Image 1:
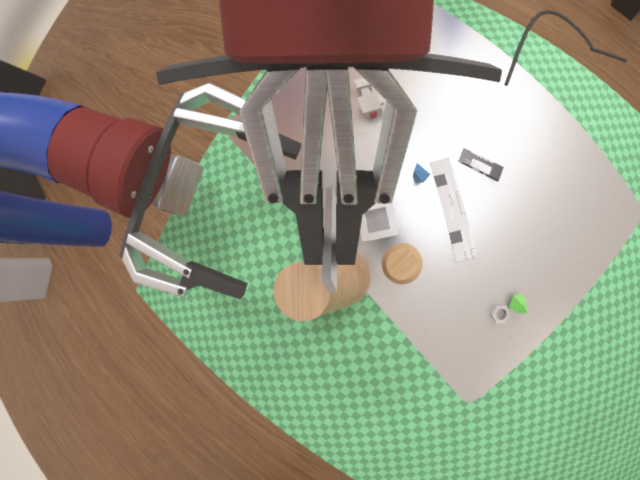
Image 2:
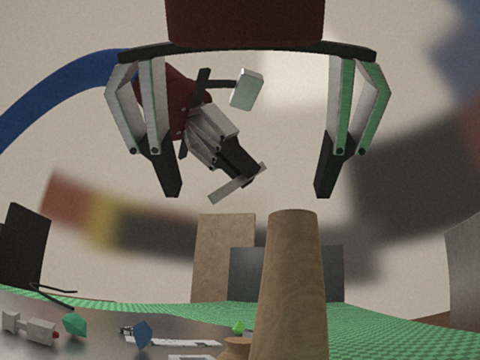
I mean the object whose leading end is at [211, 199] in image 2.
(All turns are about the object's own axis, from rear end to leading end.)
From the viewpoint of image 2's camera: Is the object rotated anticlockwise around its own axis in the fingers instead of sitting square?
no
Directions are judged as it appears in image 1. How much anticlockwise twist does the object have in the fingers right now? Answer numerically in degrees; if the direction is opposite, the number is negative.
18
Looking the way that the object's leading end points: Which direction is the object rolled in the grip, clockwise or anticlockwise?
anticlockwise
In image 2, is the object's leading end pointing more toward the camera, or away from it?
toward
